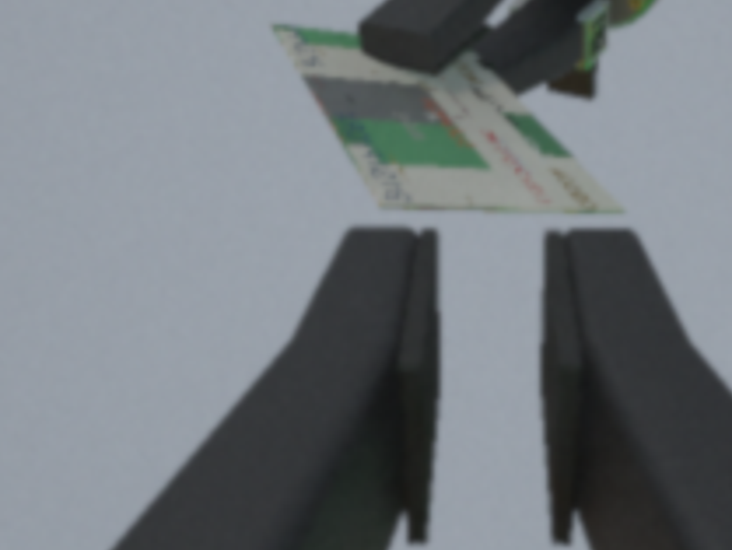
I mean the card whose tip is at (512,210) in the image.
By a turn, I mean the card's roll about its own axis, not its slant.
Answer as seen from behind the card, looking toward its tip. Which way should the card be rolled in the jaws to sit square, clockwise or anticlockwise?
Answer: Clockwise
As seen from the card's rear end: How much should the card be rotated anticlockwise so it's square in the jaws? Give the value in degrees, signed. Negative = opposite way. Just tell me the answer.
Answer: -19.8
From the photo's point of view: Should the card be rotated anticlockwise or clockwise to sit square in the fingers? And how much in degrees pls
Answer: Anticlockwise, 19.8 degrees
